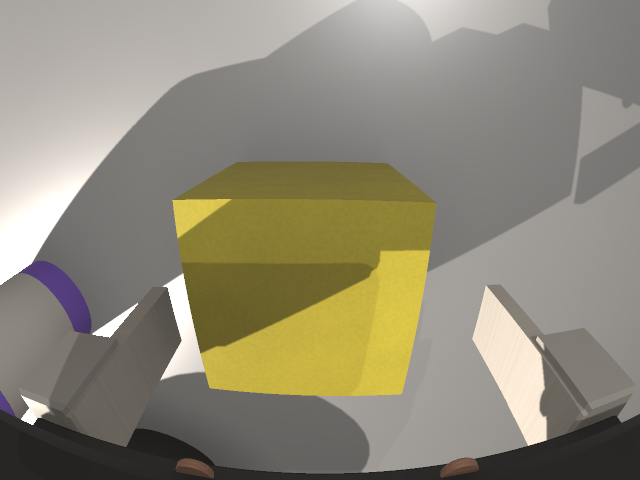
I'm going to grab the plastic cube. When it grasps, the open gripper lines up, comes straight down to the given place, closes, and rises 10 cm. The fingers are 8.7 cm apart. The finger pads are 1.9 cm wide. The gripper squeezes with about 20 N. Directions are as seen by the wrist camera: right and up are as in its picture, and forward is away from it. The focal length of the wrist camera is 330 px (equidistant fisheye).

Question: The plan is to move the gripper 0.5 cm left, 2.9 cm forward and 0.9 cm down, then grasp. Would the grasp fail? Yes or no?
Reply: No

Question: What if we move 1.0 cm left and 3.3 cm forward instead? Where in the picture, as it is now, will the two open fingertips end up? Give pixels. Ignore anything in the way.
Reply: (186, 294) and (414, 295)

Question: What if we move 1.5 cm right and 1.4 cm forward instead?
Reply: (234, 307) and (497, 301)

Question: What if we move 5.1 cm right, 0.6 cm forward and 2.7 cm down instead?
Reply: (349, 397) and (574, 366)

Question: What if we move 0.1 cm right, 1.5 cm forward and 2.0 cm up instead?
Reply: (195, 243) and (463, 241)
